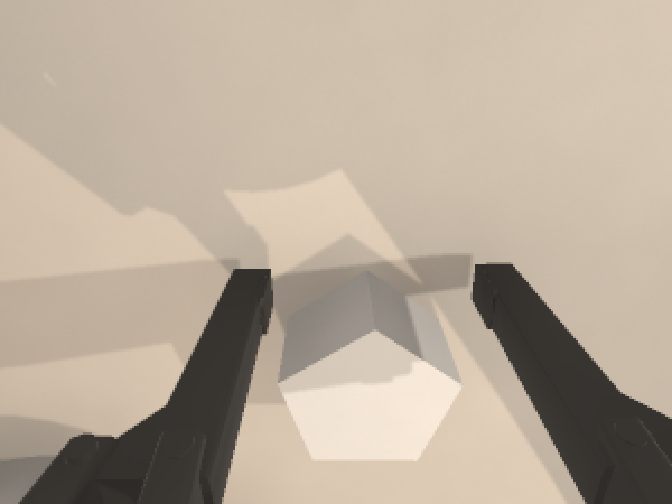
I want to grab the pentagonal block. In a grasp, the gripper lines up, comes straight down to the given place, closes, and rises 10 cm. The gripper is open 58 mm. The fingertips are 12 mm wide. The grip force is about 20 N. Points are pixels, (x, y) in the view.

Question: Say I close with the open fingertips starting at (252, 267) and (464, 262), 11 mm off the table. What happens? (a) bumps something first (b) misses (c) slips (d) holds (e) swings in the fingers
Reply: b
